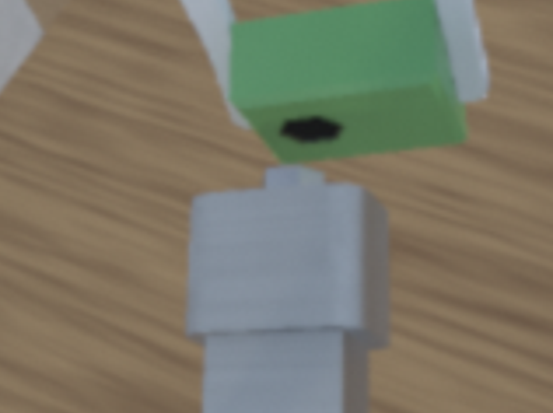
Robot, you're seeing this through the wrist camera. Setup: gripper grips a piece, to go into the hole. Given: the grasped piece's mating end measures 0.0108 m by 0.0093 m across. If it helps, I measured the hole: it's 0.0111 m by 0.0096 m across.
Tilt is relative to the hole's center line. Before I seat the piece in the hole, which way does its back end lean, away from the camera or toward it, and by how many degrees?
Away from the camera, by 5.5 degrees.
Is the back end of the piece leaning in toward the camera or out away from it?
away
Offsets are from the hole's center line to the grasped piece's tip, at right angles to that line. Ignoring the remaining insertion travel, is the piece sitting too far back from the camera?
No.
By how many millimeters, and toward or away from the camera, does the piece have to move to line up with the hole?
12.0 mm away from the camera.
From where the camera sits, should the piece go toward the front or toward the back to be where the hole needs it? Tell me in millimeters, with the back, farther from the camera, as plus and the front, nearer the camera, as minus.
+12.0 mm
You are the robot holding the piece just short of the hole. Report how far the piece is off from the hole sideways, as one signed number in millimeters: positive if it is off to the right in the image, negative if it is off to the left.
-3.1 mm
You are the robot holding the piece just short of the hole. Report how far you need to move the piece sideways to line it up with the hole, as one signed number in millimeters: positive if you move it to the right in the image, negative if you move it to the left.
+3.1 mm
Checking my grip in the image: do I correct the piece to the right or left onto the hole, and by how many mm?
Right, 3.1 mm
